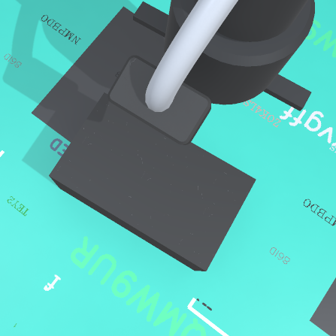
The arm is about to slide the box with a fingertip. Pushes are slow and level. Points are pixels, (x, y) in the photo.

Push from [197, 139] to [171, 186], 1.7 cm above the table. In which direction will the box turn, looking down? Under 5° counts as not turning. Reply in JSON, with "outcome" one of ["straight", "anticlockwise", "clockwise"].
{"outcome": "clockwise"}
